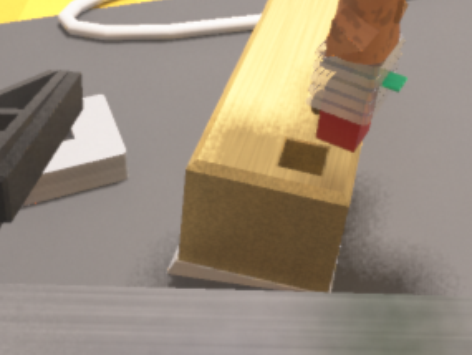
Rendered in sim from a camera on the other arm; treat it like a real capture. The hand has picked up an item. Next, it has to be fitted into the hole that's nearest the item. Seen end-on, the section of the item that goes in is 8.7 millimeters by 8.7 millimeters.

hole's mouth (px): (303, 155)
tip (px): (342, 135)
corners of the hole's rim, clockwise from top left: (286, 137), (328, 147), (321, 175), (277, 165)
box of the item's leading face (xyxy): [316, 119, 367, 153]
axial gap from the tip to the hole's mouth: 7.4 mm
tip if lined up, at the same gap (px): (308, 128)
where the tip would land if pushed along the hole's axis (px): (336, 162)

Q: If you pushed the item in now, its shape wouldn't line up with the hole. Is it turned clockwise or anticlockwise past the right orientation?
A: It's turned clockwise past it.

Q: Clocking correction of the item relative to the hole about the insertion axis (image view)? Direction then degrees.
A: CCW 13.8 deg

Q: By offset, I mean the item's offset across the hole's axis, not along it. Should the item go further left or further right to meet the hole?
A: left

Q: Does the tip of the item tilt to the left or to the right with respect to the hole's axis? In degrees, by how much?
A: 0.0°

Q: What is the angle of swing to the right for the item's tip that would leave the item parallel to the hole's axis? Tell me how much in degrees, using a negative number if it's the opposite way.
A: 0.0

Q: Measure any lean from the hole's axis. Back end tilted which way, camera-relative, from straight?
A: Away from the camera.

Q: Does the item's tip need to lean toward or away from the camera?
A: It needs to lean away from the camera.
